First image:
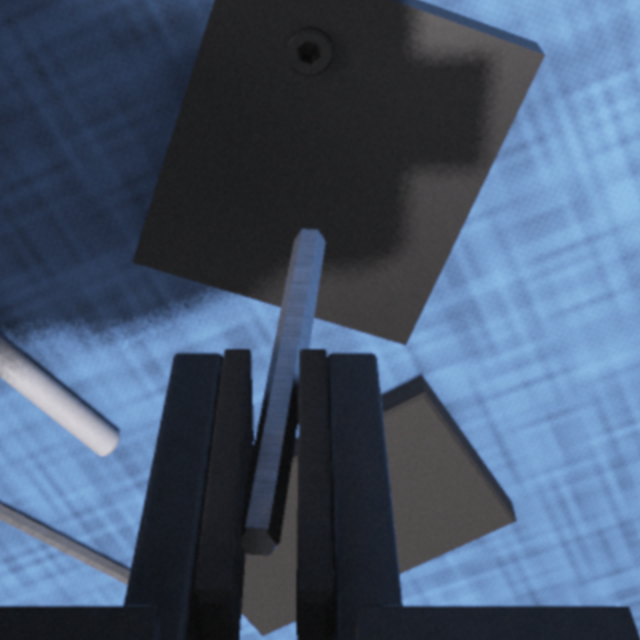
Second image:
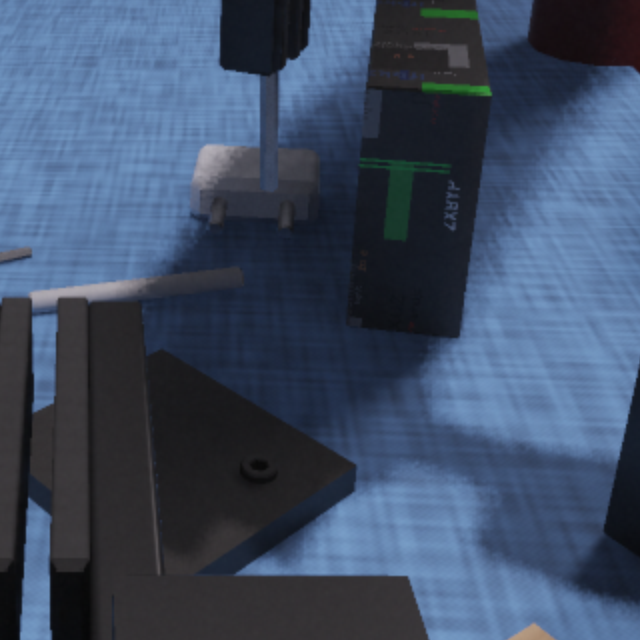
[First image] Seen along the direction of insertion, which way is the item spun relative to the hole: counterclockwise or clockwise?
It's spun counterclockwise.
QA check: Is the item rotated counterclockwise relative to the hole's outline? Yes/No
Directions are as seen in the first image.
Yes
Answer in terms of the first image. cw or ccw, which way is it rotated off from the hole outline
ccw
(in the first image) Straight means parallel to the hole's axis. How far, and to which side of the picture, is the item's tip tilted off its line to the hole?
5° to the right
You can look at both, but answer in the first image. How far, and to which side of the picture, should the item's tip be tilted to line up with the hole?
5° to the left
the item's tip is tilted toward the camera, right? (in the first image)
yes
